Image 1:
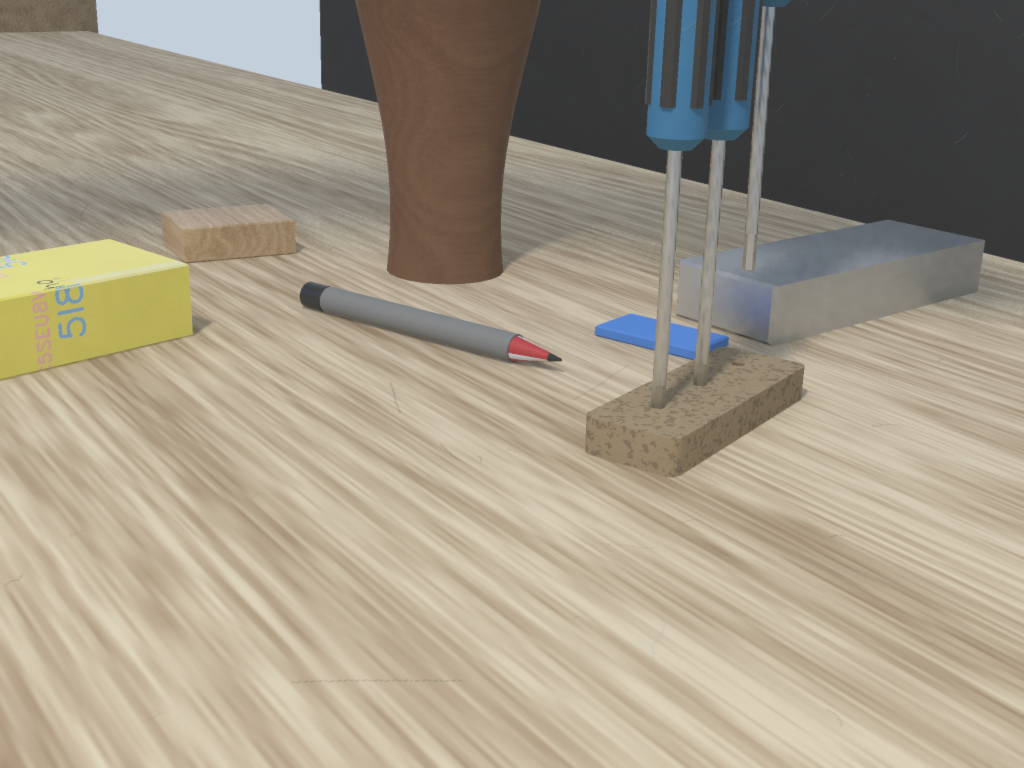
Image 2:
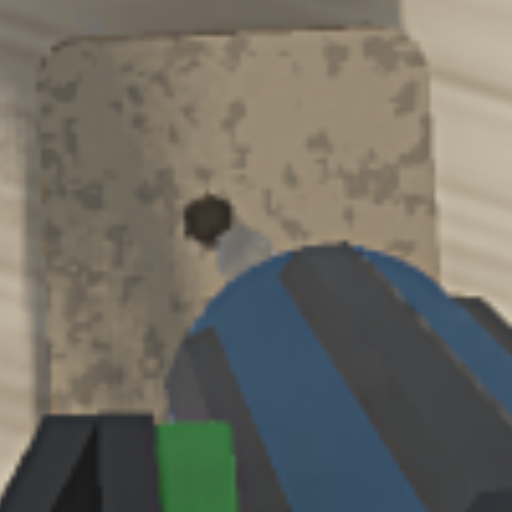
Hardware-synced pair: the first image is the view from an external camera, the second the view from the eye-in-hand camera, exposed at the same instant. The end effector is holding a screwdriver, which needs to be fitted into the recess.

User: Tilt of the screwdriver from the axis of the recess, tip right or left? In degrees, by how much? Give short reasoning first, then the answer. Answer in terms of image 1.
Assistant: Tip at (748, 269)
50 mm back along its center line: (763, 78)
If it were straight, that would be at (765, 78)
The difference has a component of 2.2 px left
At about 4.0 px/mm, that's 2.2 / 4.0 = 0.6 mm
Its tail end leans asin(0.6 / 50) = 1° that way, so its tip points right
Answer: Right, 1 degree

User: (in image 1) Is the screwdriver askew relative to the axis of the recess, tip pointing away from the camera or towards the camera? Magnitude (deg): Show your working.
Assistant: If it were straight, the screwdriver would be seen about 76° from end-on
It's seen about 76° from end-on
Its tail end leans 76 - 76 = 0°
Answer: 0 degrees
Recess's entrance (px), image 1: (738, 363)
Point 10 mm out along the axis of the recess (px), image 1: (741, 328)
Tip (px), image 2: (241, 251)
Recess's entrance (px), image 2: (209, 220)
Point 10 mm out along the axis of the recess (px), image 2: (218, 232)
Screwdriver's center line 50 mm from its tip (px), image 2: (300, 351)
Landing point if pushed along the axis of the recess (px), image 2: (217, 217)
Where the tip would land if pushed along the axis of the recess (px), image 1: (739, 364)
